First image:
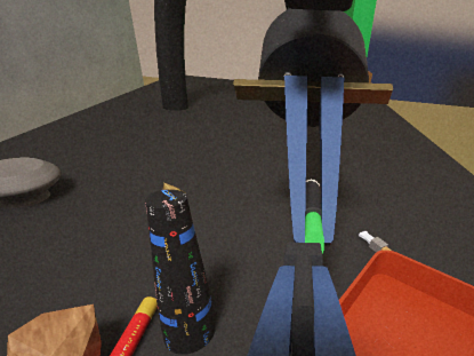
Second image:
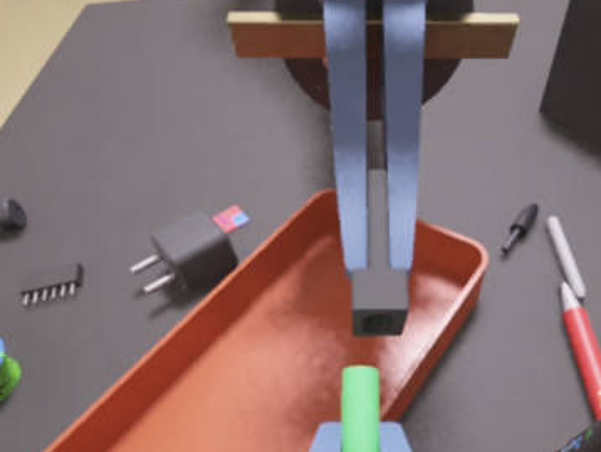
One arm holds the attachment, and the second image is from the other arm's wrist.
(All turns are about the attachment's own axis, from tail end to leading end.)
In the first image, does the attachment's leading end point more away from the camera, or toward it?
away
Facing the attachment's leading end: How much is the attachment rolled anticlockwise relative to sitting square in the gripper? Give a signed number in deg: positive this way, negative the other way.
0.0
